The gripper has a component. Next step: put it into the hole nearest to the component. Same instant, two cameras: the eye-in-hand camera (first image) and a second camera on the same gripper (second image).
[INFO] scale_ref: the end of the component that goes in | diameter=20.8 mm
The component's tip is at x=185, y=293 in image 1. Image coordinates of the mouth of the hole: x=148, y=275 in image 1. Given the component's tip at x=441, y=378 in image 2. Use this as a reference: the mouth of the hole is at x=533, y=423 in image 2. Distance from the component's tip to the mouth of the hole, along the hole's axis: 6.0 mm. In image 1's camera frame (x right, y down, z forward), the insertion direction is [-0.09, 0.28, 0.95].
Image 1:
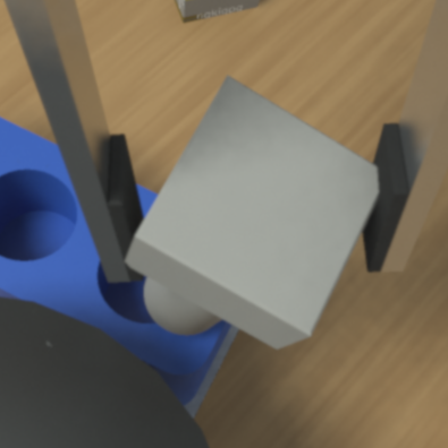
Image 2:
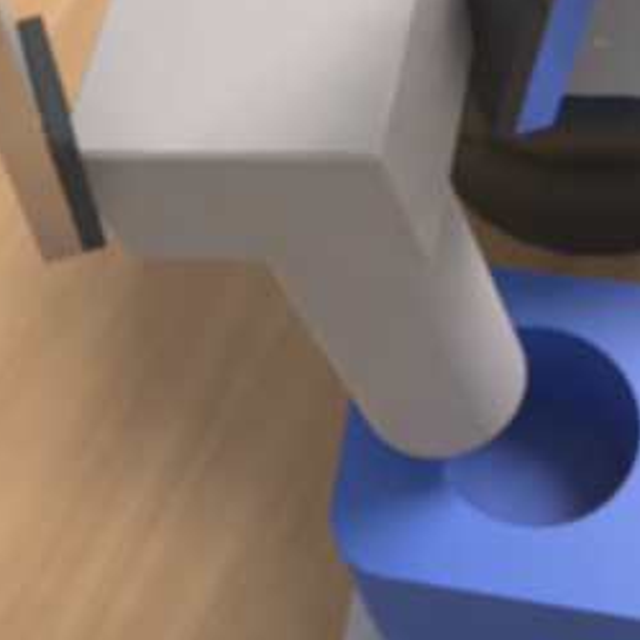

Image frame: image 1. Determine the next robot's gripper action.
Swing the component's tail end 8° left and 8° away from the camera, pivoting on its tip. Move the component 9.7 mm left and 6.5 mm away from the camera. Then slide it straight in.
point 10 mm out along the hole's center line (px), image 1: x=148, y=260
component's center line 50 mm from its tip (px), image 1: x=233, y=241
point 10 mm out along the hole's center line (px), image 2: x=532, y=395
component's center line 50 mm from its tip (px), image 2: x=323, y=156
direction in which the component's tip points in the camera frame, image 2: [0.32, 0.55, 0.77]
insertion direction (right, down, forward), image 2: [0.16, 0.49, 0.86]
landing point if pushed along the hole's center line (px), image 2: x=444, y=395
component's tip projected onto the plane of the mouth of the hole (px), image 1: x=184, y=301
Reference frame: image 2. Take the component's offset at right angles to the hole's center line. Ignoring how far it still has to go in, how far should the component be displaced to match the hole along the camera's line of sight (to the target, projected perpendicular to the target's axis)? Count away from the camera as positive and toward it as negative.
-4.9 mm
